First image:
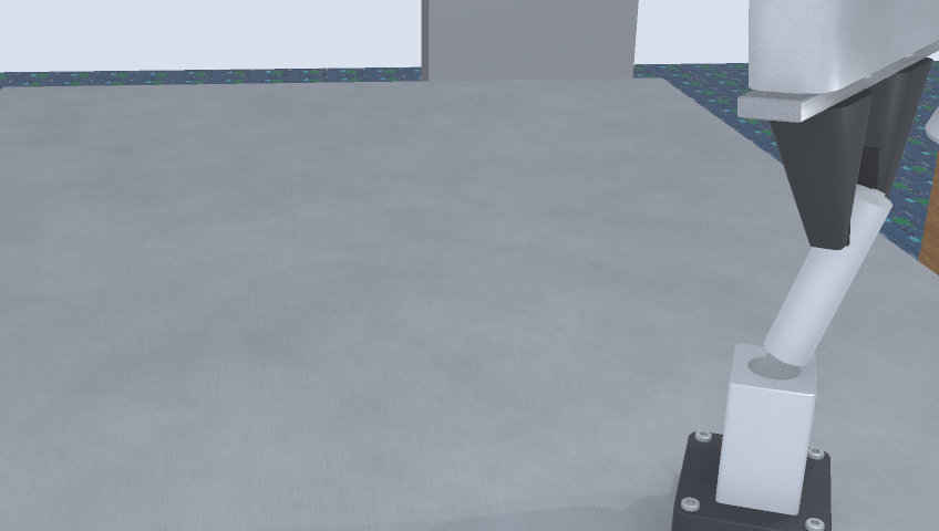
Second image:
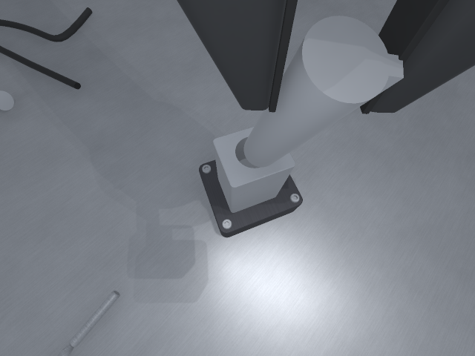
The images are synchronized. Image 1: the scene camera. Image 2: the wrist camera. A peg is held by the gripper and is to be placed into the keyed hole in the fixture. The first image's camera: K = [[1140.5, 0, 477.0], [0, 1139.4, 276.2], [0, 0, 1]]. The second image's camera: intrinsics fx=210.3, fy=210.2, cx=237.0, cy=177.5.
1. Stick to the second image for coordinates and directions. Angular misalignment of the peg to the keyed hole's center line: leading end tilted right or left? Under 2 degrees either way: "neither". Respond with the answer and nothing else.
Left
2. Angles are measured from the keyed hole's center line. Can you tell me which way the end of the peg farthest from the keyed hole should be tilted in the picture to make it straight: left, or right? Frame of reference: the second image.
Left
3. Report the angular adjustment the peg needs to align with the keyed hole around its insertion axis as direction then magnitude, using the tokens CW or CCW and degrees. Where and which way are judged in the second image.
CCW 23
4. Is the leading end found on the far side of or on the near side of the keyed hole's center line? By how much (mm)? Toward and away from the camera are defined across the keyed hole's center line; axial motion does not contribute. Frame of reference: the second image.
1.6 mm to the near side
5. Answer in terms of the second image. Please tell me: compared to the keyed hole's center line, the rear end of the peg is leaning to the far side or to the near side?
Near side
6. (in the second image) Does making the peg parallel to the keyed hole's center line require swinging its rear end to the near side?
No
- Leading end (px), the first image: (785, 352)
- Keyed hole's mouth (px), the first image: (774, 367)
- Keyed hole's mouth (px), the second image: (253, 151)
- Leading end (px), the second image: (261, 149)
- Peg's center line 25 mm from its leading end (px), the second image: (278, 131)
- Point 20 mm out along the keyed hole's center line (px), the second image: (258, 125)
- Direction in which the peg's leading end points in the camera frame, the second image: [-0.13, 0.12, 0.98]
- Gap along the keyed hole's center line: 5.5 mm
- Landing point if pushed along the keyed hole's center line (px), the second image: (259, 155)
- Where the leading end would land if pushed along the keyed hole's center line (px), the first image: (783, 366)
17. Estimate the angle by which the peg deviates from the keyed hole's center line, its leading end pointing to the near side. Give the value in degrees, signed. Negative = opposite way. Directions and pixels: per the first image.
0
